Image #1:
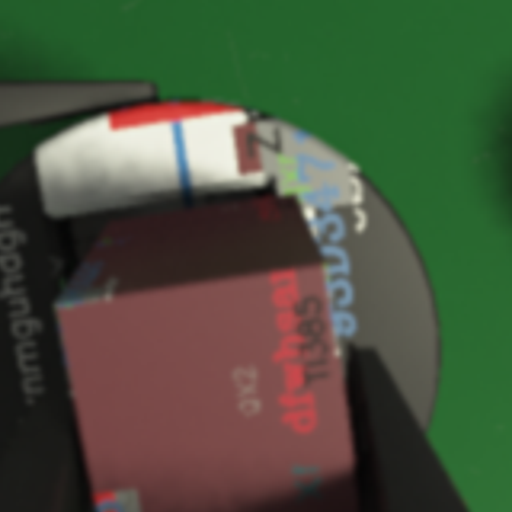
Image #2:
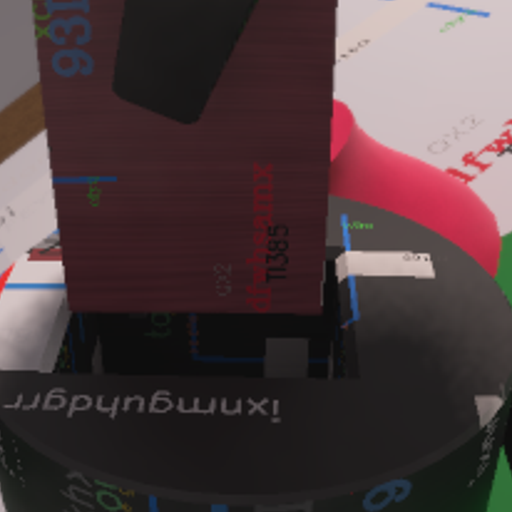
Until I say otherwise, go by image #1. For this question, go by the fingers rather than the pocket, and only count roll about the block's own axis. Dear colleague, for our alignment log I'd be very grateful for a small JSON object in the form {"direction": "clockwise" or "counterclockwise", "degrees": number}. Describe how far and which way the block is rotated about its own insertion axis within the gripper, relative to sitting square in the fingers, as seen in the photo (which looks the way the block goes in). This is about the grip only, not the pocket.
{"direction": "counterclockwise", "degrees": 10.1}
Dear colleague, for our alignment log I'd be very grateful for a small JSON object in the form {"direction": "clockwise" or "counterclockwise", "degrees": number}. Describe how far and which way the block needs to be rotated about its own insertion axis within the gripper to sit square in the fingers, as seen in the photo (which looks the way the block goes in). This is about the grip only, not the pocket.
{"direction": "clockwise", "degrees": 10.1}
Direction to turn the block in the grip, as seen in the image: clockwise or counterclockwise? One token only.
clockwise
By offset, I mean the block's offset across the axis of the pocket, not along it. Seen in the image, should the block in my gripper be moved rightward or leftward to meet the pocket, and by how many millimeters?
Leftward, 7.0 mm
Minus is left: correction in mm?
-7.0 mm
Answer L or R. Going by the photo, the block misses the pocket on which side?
R
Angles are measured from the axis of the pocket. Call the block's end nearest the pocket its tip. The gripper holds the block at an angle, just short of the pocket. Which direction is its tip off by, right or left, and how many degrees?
Right, 3.0 degrees
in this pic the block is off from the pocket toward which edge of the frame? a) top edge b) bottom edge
a
